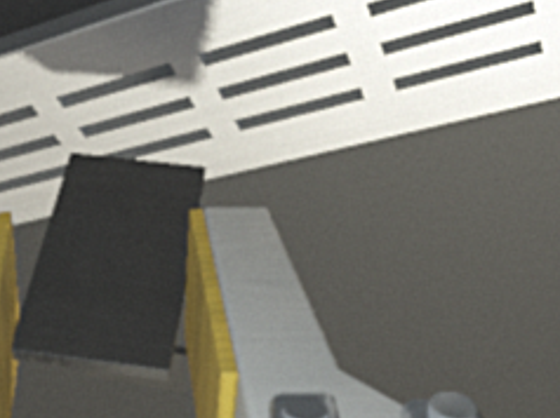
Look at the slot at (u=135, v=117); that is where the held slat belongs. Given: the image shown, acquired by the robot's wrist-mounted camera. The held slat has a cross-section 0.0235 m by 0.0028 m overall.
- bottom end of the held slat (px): (137, 164)
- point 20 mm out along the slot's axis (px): (121, 198)
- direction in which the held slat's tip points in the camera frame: [0.18, -0.78, 0.60]
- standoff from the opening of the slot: 18 mm
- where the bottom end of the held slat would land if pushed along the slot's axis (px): (149, 90)
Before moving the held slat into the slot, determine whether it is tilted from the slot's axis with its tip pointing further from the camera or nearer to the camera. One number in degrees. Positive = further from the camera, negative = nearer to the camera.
4
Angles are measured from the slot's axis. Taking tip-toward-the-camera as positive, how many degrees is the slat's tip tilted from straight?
-4 degrees
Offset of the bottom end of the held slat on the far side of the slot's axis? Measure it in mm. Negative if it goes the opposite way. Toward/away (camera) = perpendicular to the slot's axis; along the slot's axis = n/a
-8
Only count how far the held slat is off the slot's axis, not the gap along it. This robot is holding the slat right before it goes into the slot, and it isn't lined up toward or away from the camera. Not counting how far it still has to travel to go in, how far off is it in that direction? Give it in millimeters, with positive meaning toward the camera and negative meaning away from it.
+8 mm
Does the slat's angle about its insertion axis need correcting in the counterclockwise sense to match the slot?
Yes.
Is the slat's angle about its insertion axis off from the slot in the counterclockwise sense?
No.
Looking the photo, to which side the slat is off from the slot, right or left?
Right
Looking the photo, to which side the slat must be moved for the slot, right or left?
Left
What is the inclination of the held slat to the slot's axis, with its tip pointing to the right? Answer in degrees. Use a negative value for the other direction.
3
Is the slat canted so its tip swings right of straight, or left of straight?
Right
